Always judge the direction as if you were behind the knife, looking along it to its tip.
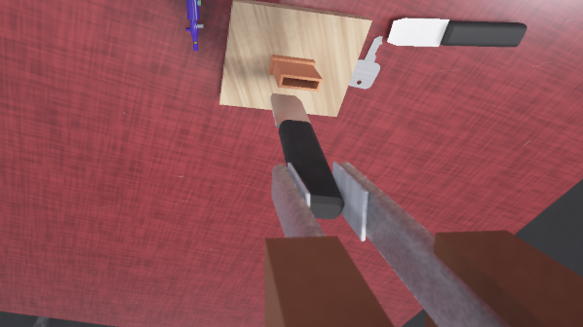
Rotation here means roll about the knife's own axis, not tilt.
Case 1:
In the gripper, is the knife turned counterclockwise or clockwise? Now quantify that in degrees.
8° clockwise
